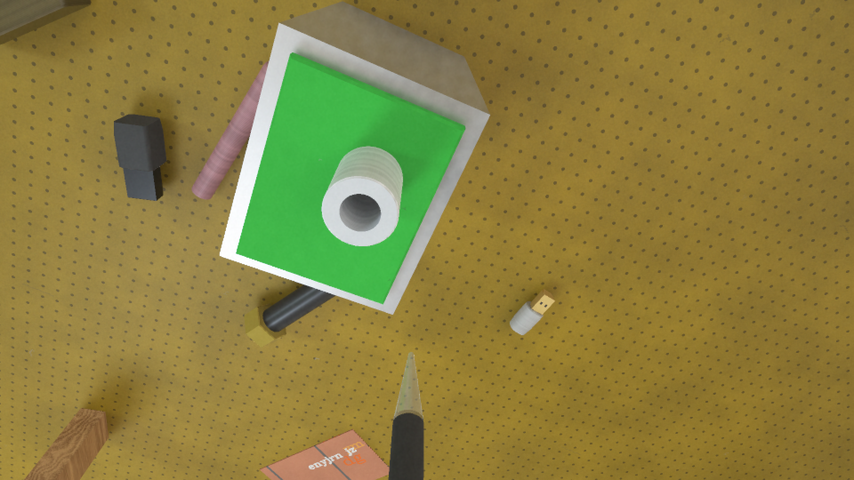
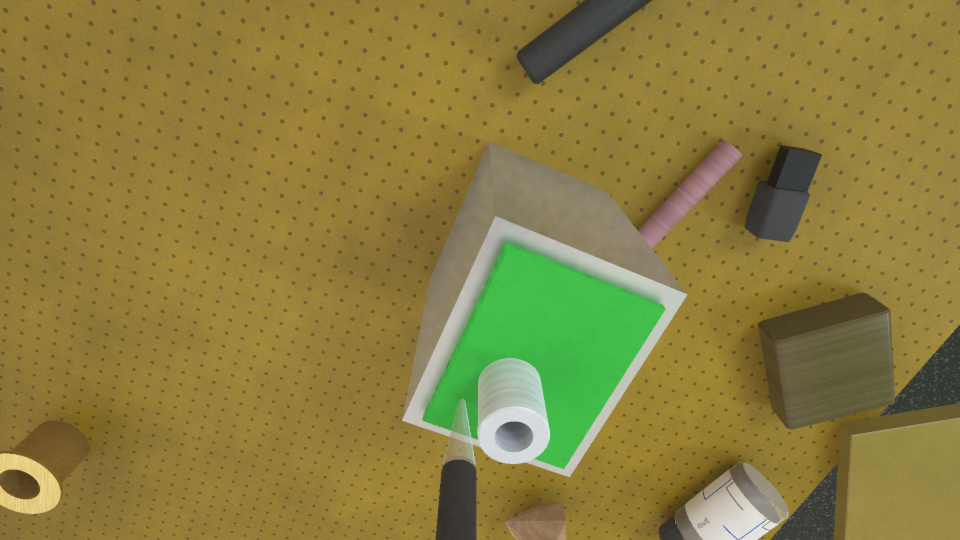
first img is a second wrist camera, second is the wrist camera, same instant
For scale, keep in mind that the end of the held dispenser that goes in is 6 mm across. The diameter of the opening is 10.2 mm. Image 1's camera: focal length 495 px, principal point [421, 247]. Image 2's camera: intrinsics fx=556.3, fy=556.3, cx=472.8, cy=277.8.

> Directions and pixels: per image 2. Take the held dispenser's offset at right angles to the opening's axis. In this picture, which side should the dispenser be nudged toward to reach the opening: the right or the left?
It should be nudged toward the right.

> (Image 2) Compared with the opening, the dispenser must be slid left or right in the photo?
Right

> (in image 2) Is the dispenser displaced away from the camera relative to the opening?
No

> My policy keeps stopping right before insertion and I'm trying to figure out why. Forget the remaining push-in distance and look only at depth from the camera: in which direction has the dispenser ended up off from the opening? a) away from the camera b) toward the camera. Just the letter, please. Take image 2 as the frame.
b

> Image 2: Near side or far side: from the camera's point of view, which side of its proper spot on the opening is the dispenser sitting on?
Near side
